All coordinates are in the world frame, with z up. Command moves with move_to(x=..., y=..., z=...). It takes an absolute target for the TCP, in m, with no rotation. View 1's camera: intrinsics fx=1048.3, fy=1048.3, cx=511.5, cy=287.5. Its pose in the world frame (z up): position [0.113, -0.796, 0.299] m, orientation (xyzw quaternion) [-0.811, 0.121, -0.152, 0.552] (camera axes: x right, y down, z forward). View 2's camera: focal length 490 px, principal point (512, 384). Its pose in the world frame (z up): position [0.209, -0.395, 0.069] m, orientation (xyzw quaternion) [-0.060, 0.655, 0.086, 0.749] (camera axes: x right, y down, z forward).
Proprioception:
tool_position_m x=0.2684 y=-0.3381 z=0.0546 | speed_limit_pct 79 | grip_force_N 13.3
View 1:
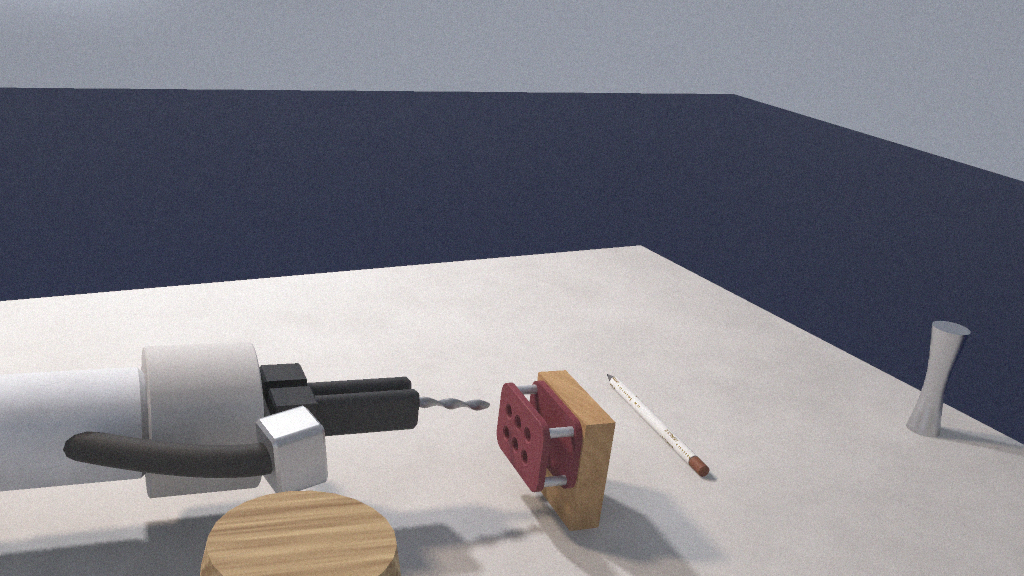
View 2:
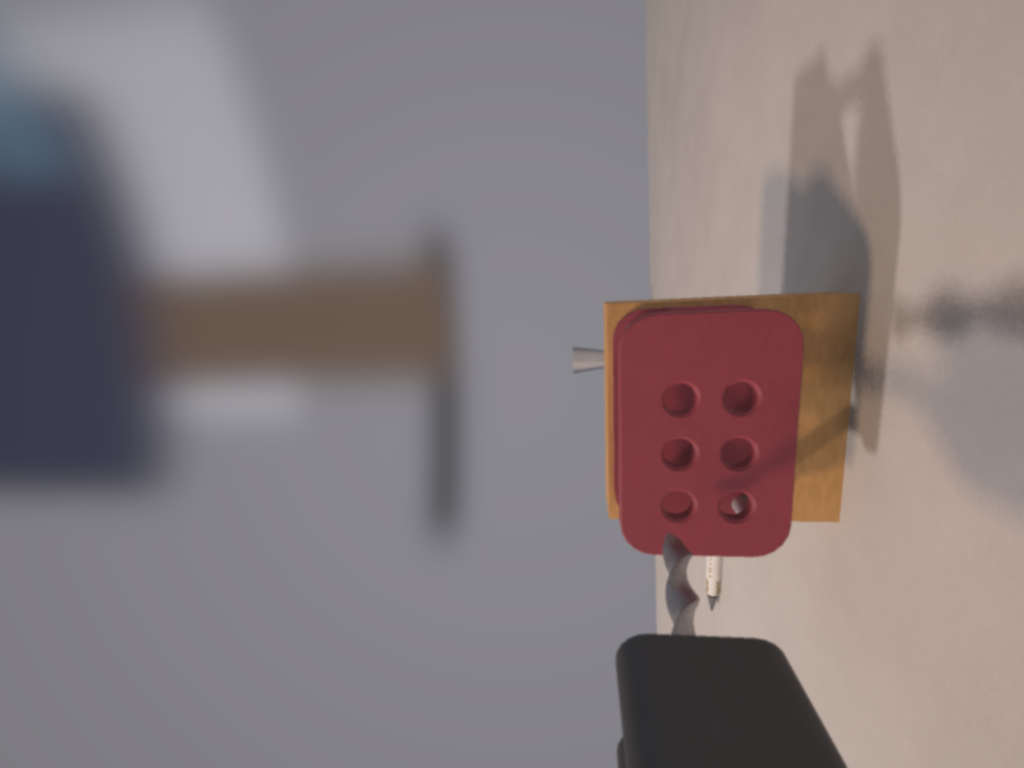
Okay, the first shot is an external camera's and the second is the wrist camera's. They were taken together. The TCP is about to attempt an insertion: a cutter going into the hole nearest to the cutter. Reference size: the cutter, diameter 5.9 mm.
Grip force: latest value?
13.3 N
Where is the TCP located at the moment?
x=0.2684 y=-0.3381 z=0.0546
